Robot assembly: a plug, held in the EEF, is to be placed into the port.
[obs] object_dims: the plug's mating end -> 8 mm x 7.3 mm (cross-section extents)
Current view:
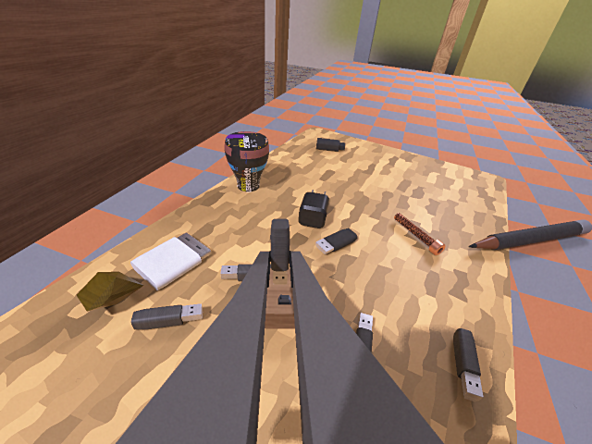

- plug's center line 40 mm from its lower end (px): (280, 223)
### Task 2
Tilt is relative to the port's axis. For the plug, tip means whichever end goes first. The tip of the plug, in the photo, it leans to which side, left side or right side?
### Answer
right
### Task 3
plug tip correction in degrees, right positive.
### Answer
-2.1
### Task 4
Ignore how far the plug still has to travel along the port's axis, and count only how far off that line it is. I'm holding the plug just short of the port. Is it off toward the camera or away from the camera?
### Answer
It's off toward the camera.
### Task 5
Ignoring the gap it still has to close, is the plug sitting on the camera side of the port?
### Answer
Yes
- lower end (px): (280, 280)
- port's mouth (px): (284, 299)
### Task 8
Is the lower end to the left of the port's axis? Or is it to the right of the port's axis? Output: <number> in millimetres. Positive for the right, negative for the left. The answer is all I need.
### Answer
-4
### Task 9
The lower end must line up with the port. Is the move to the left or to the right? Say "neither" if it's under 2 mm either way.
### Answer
right
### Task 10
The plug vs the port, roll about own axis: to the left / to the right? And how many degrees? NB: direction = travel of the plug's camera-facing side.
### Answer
right, 0.9°
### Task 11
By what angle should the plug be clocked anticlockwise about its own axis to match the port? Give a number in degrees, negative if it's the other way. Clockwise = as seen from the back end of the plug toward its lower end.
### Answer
-0.9
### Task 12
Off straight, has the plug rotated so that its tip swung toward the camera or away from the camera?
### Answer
Toward the camera
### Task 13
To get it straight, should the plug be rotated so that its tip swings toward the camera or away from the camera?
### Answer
Away from the camera
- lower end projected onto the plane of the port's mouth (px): (278, 302)
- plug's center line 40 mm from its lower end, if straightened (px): (282, 227)
